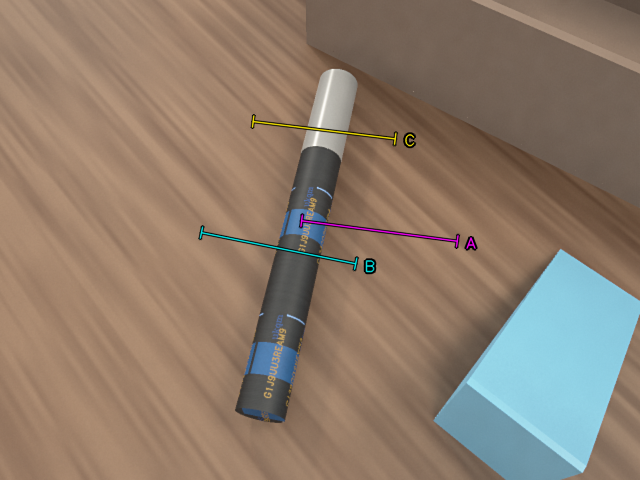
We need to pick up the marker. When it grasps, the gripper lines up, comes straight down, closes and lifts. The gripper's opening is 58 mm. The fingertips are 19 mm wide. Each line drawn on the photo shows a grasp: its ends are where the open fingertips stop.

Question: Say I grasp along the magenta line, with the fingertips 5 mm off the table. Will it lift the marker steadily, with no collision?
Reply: No.

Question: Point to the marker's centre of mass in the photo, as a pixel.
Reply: [305, 223]
